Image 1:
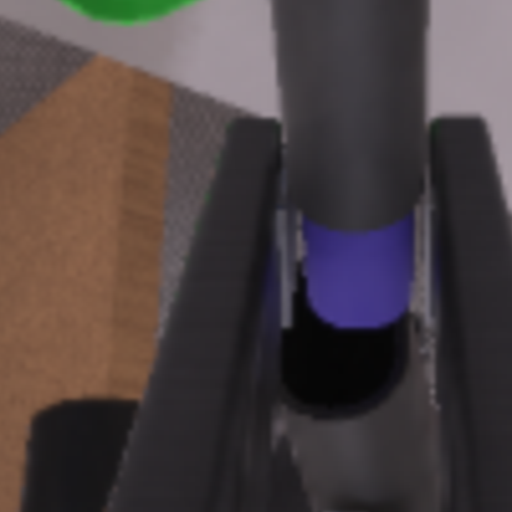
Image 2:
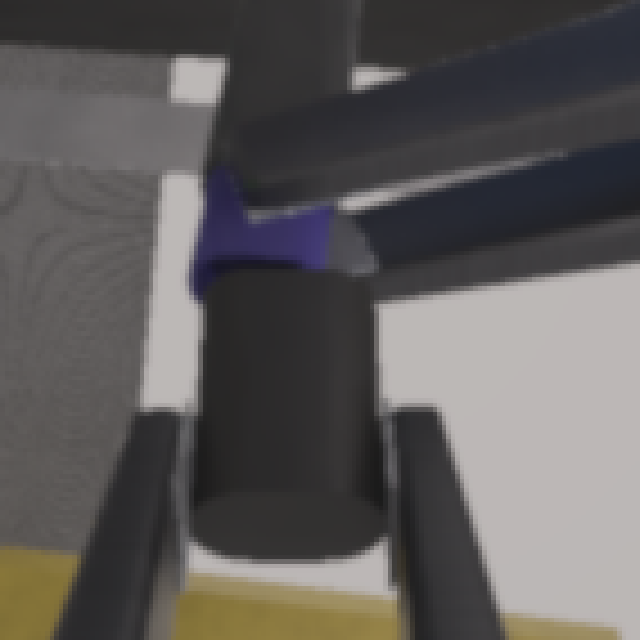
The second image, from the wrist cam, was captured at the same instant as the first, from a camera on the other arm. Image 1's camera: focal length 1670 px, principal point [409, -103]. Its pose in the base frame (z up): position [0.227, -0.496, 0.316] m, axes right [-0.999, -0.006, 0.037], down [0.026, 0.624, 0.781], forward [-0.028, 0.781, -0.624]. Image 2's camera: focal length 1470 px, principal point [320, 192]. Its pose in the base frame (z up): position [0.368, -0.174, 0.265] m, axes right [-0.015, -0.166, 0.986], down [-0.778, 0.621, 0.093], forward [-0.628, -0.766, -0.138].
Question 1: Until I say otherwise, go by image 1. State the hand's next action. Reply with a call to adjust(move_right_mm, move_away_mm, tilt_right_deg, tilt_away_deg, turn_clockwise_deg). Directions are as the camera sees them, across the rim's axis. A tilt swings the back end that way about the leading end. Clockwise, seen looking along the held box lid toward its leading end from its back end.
adjust(3.0, 5.5, -8, 5, -2)

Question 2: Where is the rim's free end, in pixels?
[359, 254]

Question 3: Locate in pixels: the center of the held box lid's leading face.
[336, 328]

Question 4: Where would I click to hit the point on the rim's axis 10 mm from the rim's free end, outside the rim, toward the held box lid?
[361, 299]

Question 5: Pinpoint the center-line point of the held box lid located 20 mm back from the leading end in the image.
[364, 421]

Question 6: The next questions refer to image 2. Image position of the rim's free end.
[254, 286]

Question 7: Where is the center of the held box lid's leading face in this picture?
[289, 305]

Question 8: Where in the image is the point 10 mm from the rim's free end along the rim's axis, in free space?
[246, 336]

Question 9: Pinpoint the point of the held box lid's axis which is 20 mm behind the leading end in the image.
[288, 430]

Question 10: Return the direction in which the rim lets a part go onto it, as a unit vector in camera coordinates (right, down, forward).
[0.08, -0.63, 0.78]

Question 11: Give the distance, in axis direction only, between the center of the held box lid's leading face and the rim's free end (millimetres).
6.7

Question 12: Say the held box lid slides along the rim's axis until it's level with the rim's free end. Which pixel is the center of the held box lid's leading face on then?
[294, 272]

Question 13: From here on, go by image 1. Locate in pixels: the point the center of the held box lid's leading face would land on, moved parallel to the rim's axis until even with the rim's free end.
[334, 298]

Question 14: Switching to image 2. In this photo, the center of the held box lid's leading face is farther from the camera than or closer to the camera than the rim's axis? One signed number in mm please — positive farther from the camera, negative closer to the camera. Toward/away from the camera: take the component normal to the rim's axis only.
-3.7

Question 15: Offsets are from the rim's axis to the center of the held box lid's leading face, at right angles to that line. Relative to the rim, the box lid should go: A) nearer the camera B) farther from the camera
B

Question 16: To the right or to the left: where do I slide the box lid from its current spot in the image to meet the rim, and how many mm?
To the left, 5.1 mm

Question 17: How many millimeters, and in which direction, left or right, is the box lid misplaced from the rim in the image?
5.1 mm, right
